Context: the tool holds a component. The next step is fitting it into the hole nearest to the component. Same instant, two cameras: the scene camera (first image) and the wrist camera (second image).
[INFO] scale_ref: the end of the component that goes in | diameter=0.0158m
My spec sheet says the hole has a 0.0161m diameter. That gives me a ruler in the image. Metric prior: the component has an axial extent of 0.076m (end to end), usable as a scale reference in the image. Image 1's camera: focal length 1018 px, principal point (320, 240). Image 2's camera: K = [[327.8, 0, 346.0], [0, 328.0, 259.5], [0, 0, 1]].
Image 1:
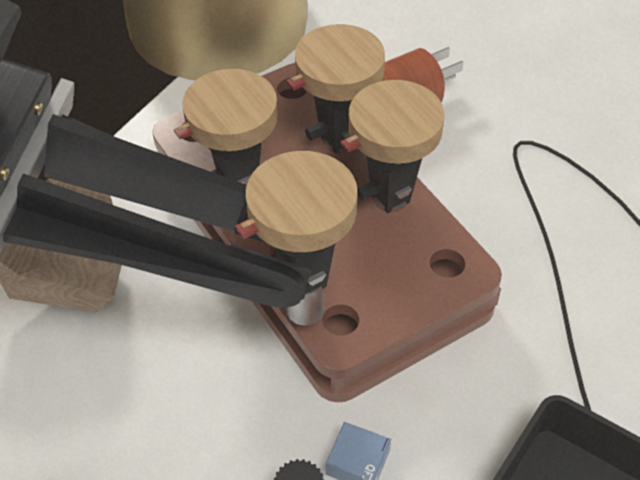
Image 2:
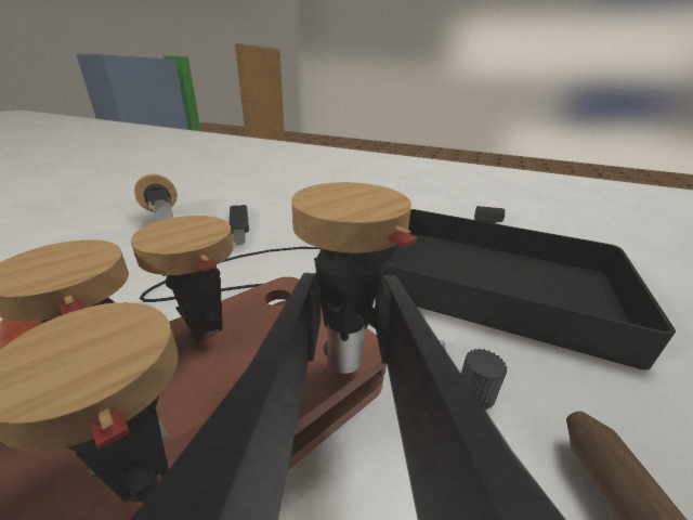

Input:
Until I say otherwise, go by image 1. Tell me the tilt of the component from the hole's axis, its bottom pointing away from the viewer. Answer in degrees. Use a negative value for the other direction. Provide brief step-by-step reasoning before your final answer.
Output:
If it were straight, the component would be seen about 35° from end-on
It's seen about 35° from end-on
Its back end leans 35 - 35 = 0°
So: 0

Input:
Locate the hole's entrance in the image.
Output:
(340, 319)

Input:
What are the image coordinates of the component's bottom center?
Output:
(305, 310)

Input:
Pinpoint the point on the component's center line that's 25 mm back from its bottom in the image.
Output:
(304, 275)

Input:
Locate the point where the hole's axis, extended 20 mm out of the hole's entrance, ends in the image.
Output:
(341, 292)

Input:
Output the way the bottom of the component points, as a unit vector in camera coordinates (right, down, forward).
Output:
[0.01, 0.62, 0.78]

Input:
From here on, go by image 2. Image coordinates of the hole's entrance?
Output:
(338, 348)

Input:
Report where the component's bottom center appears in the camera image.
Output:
(344, 360)

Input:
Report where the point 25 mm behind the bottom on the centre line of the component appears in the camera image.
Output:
(346, 317)

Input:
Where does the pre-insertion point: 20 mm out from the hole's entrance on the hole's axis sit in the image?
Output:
(339, 317)

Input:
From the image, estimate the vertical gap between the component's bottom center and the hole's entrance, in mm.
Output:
7.1

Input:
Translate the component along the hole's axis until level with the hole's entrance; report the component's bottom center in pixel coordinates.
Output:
(344, 371)

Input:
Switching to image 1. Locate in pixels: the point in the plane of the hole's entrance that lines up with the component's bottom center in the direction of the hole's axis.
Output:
(305, 320)

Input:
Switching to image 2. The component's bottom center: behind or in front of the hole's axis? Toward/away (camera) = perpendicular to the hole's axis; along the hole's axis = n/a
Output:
In front

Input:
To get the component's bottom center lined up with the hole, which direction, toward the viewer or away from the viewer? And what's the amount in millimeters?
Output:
14.7 mm away
